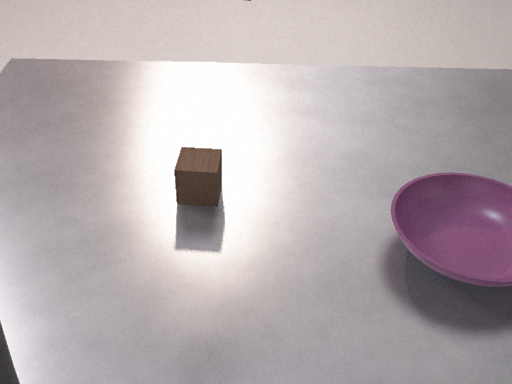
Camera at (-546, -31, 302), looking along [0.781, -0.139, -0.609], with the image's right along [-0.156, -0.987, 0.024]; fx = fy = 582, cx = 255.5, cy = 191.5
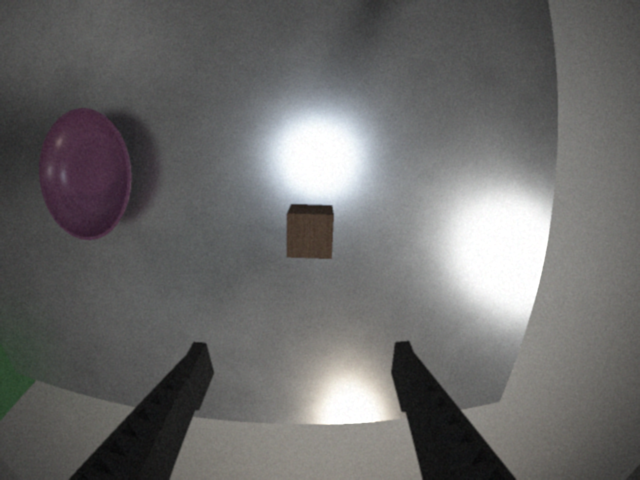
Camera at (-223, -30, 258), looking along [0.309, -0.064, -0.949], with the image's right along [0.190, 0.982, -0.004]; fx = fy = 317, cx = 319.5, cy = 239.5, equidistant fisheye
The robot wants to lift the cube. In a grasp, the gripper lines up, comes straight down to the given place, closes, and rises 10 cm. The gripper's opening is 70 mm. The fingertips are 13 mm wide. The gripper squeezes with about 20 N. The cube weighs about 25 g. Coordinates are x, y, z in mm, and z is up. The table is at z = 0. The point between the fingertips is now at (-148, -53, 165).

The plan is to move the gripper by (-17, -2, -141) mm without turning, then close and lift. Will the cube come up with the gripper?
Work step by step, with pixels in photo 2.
Open fingertips: (258, 221) and (349, 219)
Their height above the table: 24 mm
Way in: clear.
The fingers overlap it by 10 mm from their tips.
Width at the pads: 34 mm
Once gripped, the pads press on it head-on.
Weight: about 25 g
Center of mass: (310, 230), 11 mm horizontally from the middle of where it's gripped
The pads can hold that.
Answer: Yes

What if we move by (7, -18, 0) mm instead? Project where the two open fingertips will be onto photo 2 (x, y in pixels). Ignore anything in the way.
(179, 372) and (348, 378)

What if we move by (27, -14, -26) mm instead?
(220, 368) and (359, 370)
